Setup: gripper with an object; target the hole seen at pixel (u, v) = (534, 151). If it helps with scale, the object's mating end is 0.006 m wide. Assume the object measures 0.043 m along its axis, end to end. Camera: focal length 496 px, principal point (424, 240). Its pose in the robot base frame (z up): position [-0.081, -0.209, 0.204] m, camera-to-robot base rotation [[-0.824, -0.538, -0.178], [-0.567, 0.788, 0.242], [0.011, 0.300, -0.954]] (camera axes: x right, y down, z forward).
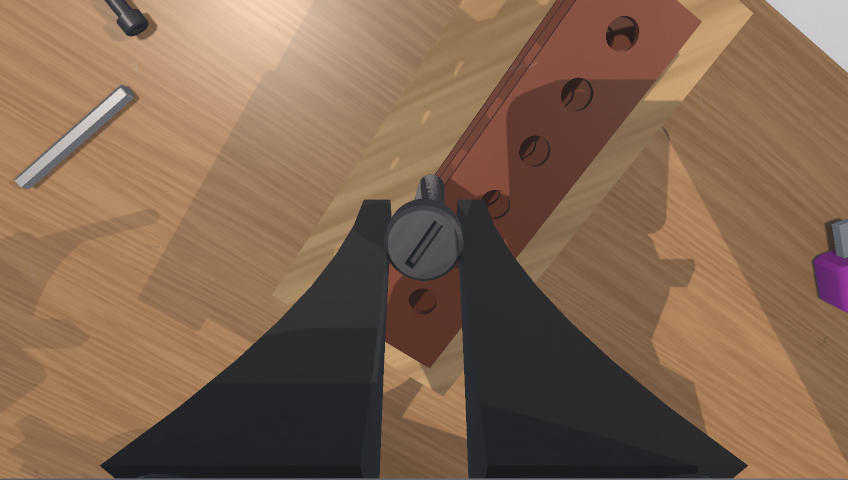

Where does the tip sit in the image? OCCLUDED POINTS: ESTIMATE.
(431, 186)

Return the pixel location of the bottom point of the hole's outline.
(533, 167)

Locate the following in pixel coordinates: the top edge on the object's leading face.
(431, 174)

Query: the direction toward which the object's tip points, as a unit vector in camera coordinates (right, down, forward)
[0.04, -0.29, 0.95]

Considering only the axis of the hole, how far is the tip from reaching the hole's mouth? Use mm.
Can't tell exactly from nearly end-on: roughly 0 to 12 mm. A look from the side would help.

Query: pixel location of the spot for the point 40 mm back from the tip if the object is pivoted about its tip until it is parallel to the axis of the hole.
(438, 240)

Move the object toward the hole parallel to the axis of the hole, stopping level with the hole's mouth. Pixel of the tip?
(430, 180)

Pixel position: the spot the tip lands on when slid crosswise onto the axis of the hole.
(542, 155)

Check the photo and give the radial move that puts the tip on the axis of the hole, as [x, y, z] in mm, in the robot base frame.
[-16.3, -19.6, 0.0]

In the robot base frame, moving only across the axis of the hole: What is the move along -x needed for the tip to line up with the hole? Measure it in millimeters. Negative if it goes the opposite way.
+16.3

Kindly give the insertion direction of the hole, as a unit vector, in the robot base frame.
[0.00, 0.00, -1.00]

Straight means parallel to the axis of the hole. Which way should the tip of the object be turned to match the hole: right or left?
Left

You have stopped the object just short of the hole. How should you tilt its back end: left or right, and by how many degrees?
Right, 3°

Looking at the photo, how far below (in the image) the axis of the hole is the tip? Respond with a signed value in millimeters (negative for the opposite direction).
+6.9

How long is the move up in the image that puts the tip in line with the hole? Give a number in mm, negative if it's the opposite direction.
+6.9

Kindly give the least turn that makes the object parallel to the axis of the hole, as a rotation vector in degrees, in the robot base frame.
[1, -3, 0]

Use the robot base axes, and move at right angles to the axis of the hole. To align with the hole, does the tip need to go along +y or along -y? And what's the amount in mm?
-y, 19.6 mm
